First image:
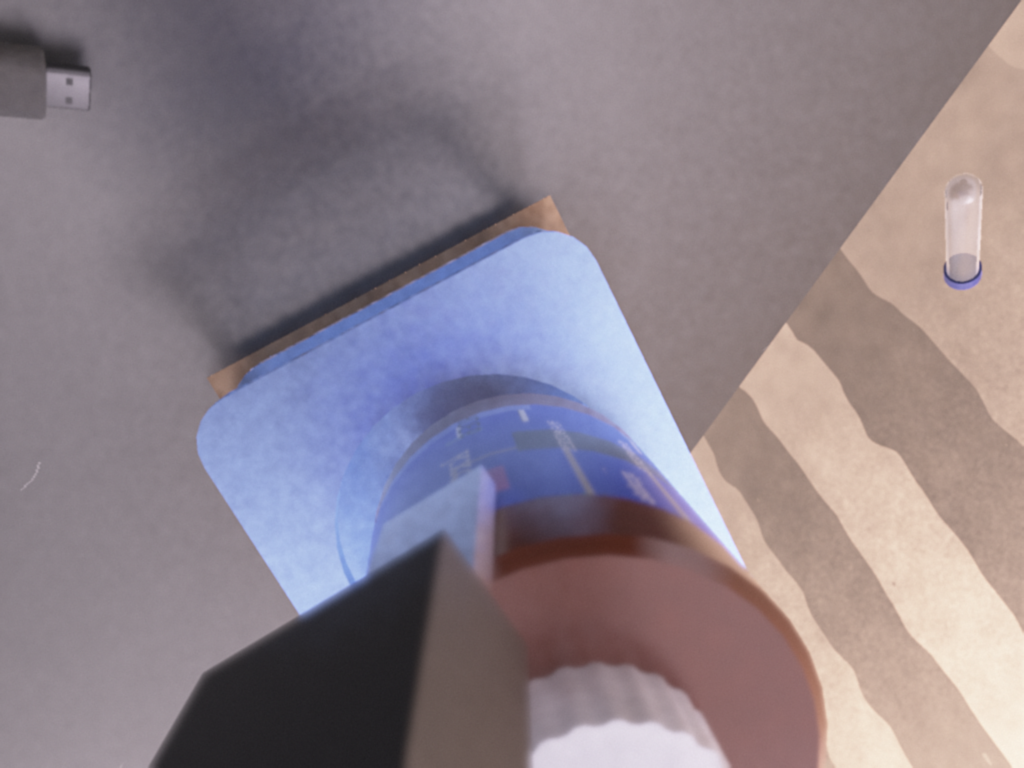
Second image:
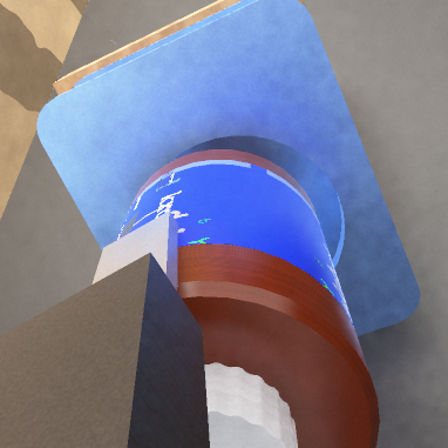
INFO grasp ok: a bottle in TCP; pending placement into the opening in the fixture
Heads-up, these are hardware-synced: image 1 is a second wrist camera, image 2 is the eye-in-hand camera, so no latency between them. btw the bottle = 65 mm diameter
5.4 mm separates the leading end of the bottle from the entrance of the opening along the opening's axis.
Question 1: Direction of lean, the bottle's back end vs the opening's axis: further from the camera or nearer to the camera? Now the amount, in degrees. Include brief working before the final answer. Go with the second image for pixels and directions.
If it were straight, the bottle would be seen about 27° from end-on
It's seen about 27° from end-on
Its back end leans 27 - 27 = 0°
Answer: 0°
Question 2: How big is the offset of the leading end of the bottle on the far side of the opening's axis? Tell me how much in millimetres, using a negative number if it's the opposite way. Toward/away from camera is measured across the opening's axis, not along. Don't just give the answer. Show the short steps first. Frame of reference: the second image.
The second image: leading end at (221, 239), opening at (240, 233)
The first image: leading end at (521, 532), opening at (490, 524)
Let g be the gap along the axis, d the offset away from the second image's camera, and s the offset to the right in the second image
s ≈ -6.4 mm
In the second image it looks 1.8 mm out along the axis: 0.44 g + 0.9 d + 0.03 s = 1.8
In the first image it looks 3.2 mm out along the axis: 0.38 g - 0.92 d - 0.13 s = 3.2
Solving: g = 5.3 mm, d = -0.4 mm
Answer: -0.4
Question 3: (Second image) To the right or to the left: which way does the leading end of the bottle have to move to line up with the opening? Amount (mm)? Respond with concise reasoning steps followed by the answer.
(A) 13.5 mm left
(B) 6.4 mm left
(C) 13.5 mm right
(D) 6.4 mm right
Leading end at (221, 239), opening at (240, 233)
Gap along the axis ≈ 5.4 mm
Pushed straight in, it lands at (221, 232)
Its miss has a component of 18.6 px to the left
Scale that way ≈ 2.9 px/mm
Offset = 18.6 / 2.9 = 6.4 mm
Answer: D
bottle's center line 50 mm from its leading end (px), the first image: (554, 647)
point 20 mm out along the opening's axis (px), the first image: (498, 560)
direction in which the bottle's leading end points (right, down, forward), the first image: [-0.10, -0.21, 0.97]
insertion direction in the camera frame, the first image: [-0.10, -0.21, 0.97]
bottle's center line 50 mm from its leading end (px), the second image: (217, 330)
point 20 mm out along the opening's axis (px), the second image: (241, 262)
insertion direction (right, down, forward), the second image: [0.09, -0.32, 0.94]
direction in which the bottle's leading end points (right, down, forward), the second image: [0.09, -0.32, 0.94]
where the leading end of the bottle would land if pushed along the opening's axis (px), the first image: (518, 523)
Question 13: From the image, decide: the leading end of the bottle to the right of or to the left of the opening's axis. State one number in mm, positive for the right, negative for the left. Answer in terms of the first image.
+6.2
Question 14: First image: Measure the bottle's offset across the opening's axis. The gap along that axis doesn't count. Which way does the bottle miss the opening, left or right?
right
